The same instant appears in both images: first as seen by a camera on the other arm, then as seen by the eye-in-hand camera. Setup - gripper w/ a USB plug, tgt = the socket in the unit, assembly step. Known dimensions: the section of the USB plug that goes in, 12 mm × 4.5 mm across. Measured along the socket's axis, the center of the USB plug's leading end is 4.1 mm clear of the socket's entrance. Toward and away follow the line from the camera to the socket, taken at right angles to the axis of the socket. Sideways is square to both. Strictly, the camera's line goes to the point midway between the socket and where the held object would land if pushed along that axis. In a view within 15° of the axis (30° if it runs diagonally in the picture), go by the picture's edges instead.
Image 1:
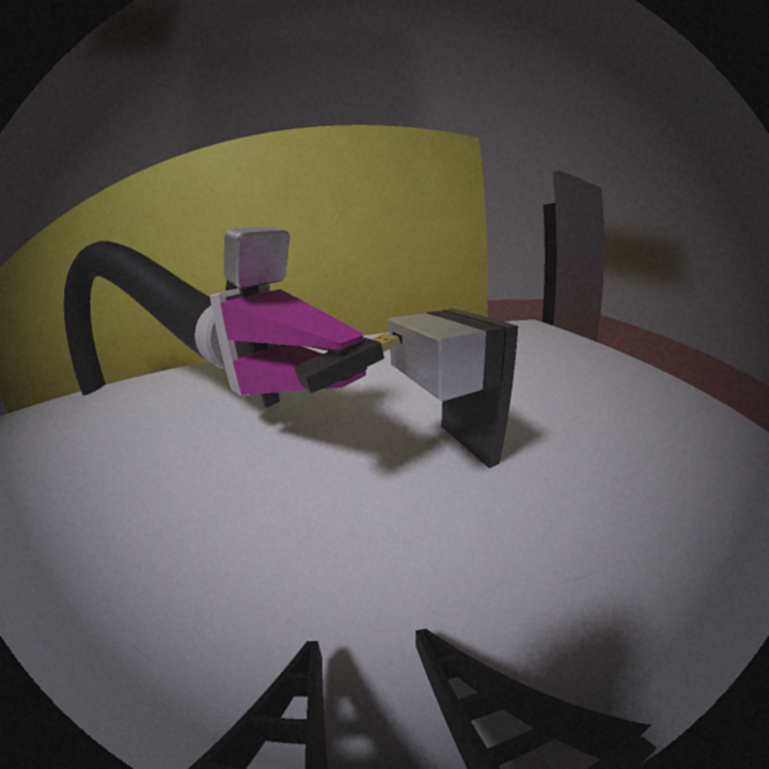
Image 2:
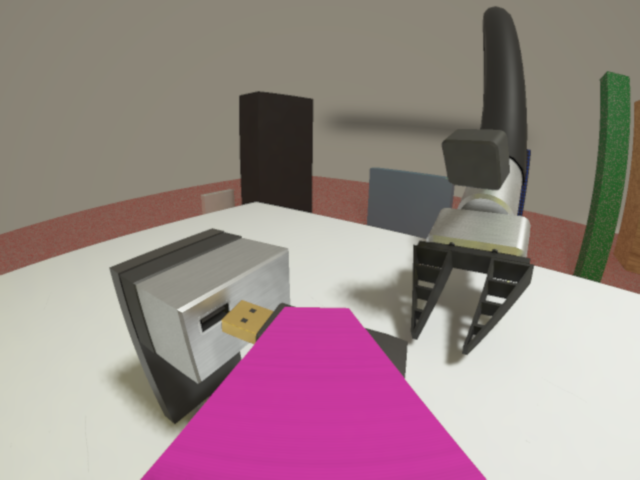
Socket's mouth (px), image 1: [397, 337]
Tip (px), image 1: [392, 338]
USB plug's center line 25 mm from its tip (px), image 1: [351, 357]
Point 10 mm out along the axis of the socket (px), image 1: [379, 340]
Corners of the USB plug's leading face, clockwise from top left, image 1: [384, 332], [398, 336], [400, 344], [386, 340]
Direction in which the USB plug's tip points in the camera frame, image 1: [0.80, -0.42, 0.43]
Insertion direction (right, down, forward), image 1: [0.92, -0.21, 0.33]
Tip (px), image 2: [231, 314]
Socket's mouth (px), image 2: [215, 317]
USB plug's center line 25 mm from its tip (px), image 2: [310, 343]
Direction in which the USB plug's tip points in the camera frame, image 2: [-0.95, -0.25, 0.20]
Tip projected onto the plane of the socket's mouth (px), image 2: [222, 310]
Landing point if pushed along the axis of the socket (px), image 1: [399, 337]

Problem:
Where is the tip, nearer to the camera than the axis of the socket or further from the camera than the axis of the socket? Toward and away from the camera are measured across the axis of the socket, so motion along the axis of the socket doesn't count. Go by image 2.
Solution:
Further

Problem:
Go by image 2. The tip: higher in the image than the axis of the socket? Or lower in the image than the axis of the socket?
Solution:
Higher

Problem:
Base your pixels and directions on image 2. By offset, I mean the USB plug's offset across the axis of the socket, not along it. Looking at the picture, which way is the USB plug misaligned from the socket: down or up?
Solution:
Up

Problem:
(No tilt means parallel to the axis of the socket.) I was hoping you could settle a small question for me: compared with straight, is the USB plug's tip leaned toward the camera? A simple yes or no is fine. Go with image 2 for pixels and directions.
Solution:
Yes

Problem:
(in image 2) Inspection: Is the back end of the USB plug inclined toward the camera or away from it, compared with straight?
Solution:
The back end is inclined 15° away from the camera.

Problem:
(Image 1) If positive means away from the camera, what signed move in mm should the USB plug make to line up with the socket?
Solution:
+3 mm

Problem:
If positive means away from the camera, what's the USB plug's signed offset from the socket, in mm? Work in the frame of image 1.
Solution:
-3 mm
